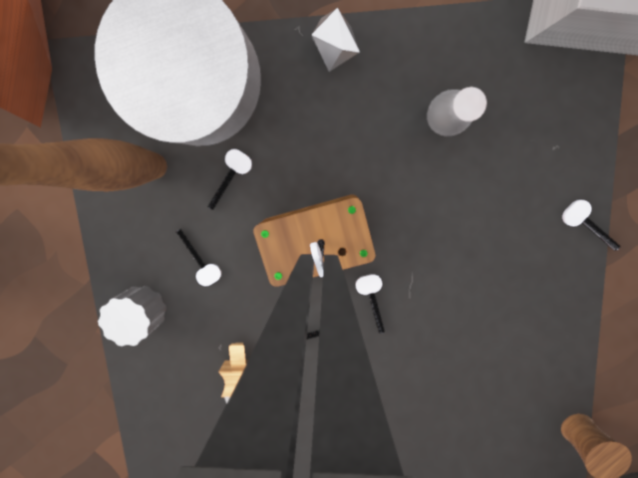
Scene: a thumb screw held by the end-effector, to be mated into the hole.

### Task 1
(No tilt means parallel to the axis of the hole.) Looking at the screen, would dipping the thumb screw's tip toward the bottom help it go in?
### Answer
Yes
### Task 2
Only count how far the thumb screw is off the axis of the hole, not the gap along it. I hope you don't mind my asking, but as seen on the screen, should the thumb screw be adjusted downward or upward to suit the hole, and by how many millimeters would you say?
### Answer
Downward, 5.2 mm
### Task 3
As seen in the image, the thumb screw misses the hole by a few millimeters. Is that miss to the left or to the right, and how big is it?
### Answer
To the left, 10.7 mm
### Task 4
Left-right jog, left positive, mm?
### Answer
-10.7 mm
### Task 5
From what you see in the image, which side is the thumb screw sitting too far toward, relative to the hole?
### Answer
The left
